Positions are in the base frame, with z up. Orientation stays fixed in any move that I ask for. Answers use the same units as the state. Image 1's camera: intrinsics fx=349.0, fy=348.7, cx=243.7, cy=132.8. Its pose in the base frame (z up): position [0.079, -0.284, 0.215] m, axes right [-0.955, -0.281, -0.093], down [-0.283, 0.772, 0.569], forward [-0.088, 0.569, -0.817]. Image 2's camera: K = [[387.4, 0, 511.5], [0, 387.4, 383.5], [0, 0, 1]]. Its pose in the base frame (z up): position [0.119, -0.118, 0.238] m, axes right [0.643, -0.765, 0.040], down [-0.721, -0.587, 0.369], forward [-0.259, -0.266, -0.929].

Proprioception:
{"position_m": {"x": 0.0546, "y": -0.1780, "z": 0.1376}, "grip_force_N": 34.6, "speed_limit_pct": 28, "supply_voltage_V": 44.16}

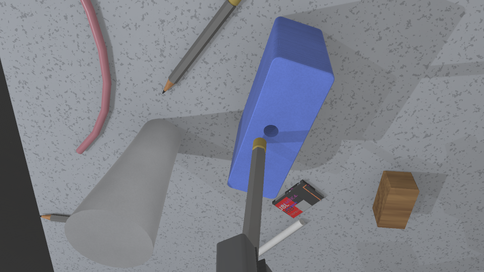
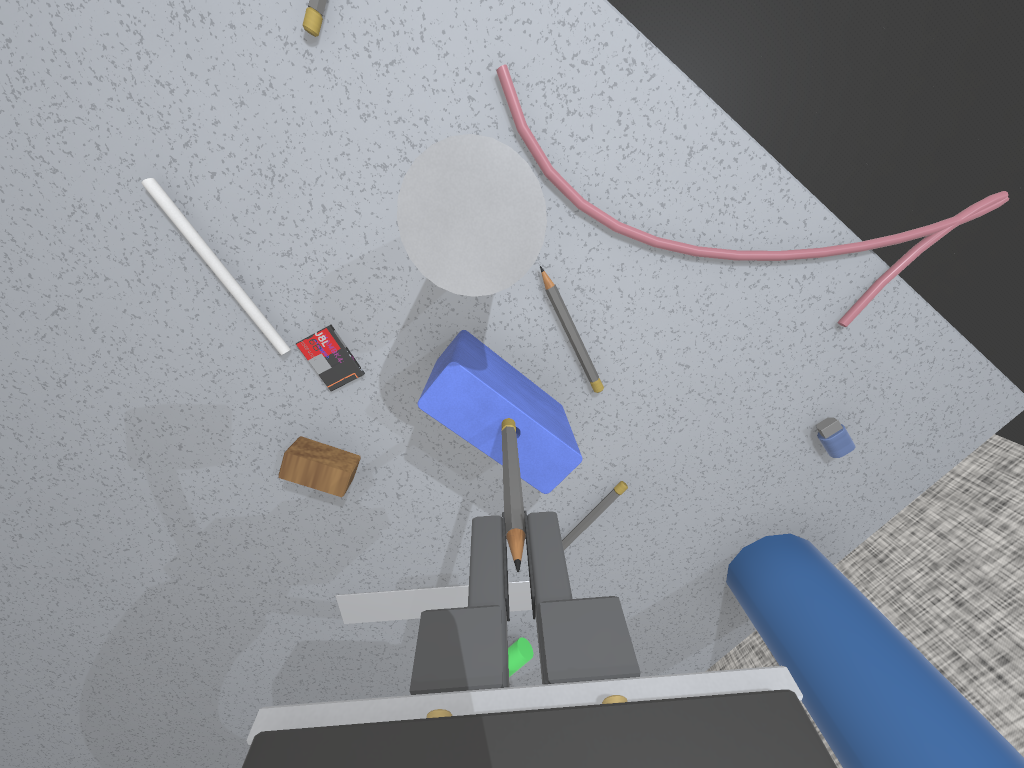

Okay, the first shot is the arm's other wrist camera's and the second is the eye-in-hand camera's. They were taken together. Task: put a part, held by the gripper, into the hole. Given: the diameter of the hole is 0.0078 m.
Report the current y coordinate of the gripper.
-0.1780 m

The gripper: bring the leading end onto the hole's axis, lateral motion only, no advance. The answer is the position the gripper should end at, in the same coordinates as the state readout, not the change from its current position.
{"x": 0.0508, "y": -0.1844, "z": 0.1376}
